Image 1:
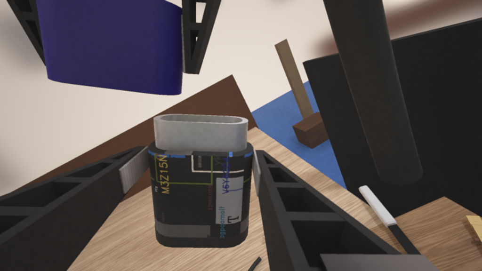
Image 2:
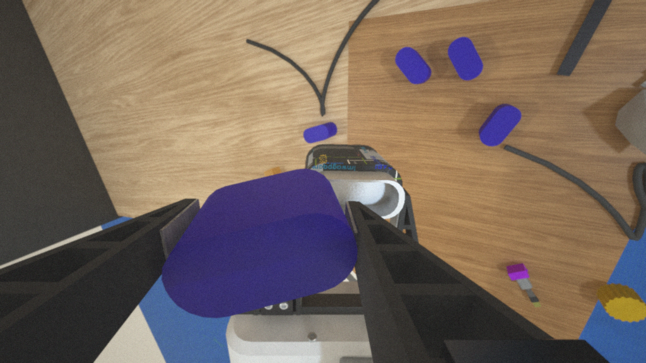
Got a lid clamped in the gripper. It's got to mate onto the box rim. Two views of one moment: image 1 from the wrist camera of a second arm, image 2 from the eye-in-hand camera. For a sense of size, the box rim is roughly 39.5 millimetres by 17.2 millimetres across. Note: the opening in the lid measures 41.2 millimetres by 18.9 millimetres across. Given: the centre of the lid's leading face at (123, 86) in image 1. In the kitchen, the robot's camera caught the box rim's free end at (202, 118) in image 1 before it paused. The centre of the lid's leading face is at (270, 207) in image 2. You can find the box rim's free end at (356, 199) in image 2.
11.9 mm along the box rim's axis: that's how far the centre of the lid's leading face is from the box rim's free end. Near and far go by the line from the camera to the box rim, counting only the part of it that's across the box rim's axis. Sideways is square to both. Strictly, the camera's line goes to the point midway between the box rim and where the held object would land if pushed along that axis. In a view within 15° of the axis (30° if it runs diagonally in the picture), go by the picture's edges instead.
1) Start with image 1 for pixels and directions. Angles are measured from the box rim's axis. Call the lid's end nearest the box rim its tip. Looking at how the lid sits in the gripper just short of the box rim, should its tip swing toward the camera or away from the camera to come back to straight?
Its tip should swing 4.6° toward the camera.
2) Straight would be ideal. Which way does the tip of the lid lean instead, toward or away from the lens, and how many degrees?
Away from the lens, 4.6°
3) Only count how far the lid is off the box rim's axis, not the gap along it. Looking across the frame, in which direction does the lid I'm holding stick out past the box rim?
To the left.
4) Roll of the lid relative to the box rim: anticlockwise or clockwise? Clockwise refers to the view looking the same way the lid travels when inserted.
Anticlockwise
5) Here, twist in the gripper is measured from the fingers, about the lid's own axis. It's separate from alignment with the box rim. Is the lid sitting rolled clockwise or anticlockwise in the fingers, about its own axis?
Anticlockwise
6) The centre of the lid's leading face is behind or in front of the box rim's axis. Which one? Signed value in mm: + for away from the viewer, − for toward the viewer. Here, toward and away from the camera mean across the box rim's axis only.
13
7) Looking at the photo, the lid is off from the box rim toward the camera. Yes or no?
No
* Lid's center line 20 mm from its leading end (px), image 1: (121, 32)
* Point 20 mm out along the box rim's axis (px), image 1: (201, 69)
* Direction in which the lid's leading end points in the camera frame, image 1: [-0.16, 0.94, 0.31]
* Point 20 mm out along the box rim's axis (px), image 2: (365, 223)
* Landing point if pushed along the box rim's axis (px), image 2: (276, 194)
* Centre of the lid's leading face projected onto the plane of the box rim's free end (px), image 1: (126, 114)
